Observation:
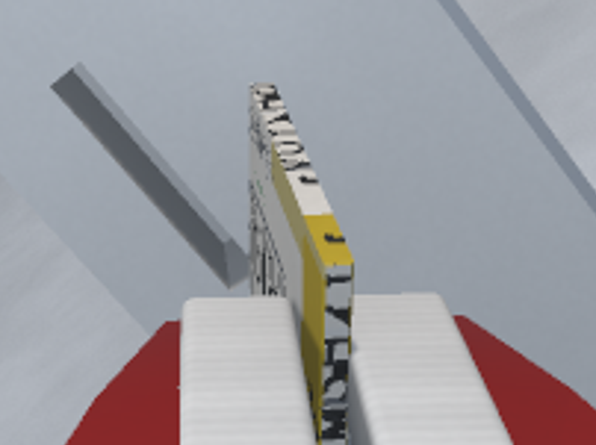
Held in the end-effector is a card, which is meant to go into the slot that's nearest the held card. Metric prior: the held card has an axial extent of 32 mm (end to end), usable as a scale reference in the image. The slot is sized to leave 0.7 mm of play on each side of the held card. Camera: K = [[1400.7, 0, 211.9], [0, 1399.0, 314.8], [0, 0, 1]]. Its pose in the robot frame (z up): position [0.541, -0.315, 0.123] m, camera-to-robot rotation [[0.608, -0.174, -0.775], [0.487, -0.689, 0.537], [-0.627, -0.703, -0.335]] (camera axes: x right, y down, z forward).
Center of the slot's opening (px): [158, 180]
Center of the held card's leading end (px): [260, 207]
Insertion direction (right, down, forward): [-0.04, -0.40, 0.92]
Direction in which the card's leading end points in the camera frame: [-0.13, -0.52, 0.85]
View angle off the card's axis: 29 degrees
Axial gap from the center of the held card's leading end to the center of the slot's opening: 2 mm
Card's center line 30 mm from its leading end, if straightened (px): [291, 347]
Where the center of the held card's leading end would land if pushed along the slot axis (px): [259, 200]
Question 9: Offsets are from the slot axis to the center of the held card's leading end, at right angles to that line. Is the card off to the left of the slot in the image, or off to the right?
It's off to the right.
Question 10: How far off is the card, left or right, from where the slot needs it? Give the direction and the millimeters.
9 mm right
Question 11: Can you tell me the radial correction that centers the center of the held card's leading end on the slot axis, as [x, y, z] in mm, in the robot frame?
[-4.4, -3.9, 7.3]
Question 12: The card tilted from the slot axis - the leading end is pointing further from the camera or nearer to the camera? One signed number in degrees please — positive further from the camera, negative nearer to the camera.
-8
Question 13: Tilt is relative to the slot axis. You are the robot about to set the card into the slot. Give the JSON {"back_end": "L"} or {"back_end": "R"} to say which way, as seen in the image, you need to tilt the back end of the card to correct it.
{"back_end": "L"}
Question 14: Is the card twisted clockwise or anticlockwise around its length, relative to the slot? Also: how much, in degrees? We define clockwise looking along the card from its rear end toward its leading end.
Clockwise, 37 degrees
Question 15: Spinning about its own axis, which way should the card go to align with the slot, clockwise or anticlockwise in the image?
It should go anticlockwise.
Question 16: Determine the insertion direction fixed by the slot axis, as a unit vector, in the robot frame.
[-0.66, 0.75, 0.00]
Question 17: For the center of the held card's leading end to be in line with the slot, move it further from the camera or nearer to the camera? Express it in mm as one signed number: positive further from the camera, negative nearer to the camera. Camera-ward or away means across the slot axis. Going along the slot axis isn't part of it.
-3
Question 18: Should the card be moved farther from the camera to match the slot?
No
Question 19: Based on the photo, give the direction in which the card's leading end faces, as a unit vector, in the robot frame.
[-0.65, 0.75, 0.16]
